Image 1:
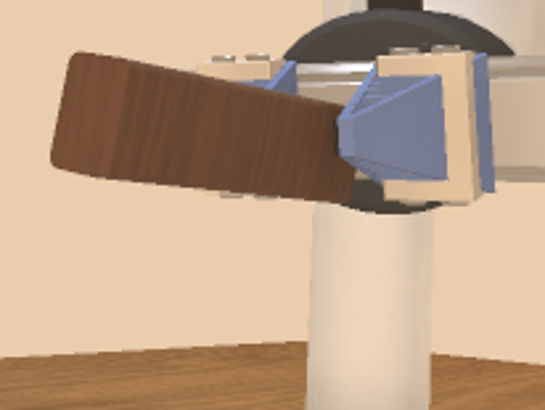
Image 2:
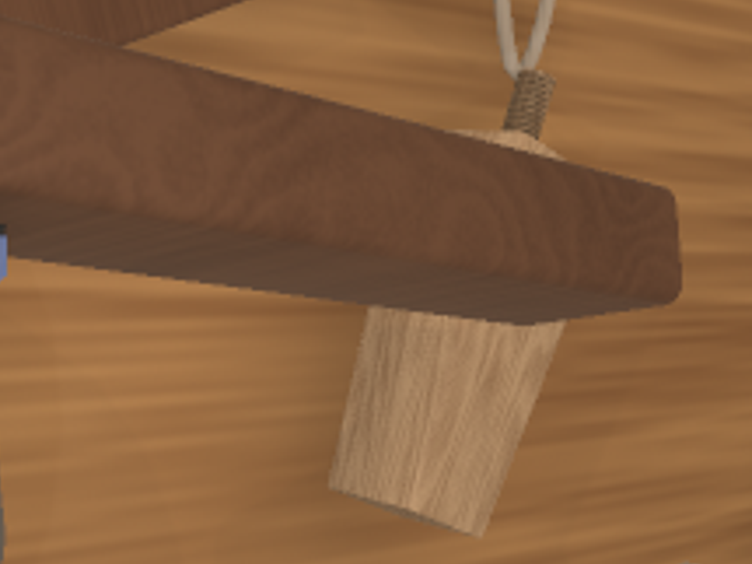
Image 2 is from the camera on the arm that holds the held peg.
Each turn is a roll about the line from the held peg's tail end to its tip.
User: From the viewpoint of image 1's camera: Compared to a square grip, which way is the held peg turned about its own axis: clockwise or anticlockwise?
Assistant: Clockwise
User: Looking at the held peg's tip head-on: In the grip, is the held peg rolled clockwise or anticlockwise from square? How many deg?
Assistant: Clockwise, 12 degrees
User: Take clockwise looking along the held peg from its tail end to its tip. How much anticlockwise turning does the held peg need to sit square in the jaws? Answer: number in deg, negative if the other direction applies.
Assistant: -12
